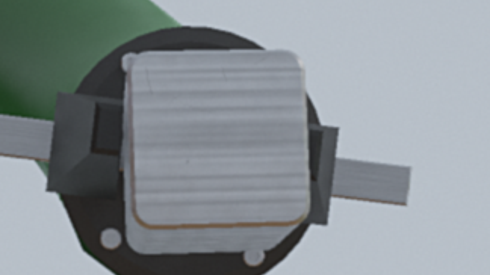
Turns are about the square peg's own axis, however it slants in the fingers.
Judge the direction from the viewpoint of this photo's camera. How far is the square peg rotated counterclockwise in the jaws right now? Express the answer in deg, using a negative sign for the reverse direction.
8.5
